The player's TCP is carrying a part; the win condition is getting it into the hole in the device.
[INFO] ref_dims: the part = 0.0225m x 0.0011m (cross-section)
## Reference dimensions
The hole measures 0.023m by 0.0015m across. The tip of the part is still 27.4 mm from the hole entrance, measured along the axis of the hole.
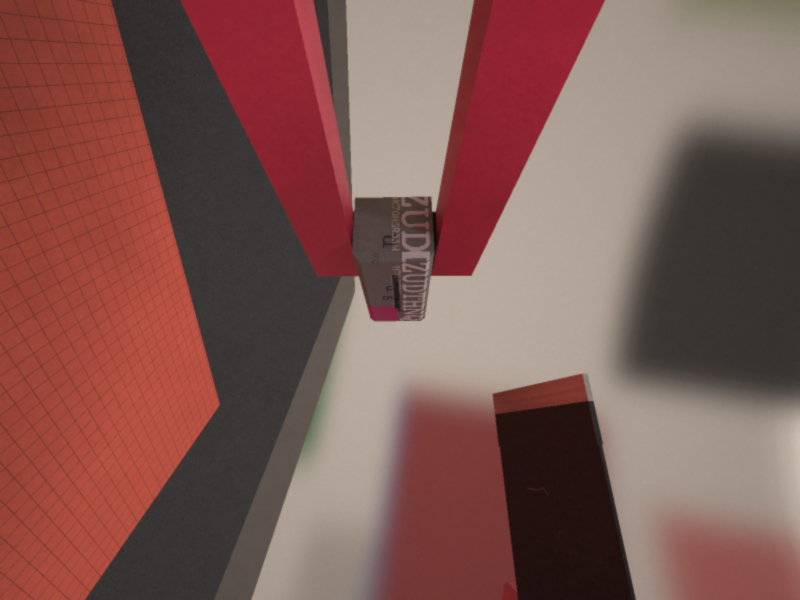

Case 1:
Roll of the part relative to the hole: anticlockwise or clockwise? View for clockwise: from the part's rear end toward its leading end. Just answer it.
clockwise
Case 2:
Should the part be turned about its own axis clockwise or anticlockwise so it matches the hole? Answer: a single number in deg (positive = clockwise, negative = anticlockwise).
-24
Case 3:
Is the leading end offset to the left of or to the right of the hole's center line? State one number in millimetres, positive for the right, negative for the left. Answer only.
27.5
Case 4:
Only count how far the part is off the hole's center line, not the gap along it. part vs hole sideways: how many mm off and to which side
27.5 mm, right
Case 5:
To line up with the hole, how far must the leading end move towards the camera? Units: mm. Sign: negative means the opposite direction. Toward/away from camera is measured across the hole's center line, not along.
-19.1
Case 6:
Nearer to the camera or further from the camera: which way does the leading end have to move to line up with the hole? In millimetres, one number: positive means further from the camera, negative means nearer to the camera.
19.1
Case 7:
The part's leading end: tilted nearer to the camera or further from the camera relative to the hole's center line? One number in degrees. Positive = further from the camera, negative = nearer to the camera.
0
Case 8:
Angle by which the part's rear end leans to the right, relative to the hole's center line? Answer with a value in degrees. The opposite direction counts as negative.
1
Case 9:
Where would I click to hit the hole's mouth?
(396, 294)
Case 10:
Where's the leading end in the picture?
(533, 385)
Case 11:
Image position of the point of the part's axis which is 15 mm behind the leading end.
(548, 478)
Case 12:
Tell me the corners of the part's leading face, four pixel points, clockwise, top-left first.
(492, 393), (582, 373), (587, 373), (496, 393)
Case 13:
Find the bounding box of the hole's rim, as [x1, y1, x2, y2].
[391, 275, 400, 310]
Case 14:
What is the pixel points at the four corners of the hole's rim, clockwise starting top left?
(391, 275), (398, 275), (400, 310), (394, 310)
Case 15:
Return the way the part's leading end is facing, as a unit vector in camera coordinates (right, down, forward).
[-0.03, -0.93, 0.37]
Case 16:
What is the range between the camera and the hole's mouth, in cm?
9.6 cm
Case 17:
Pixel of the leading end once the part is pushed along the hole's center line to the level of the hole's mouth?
(513, 250)
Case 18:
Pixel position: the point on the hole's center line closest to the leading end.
(396, 401)
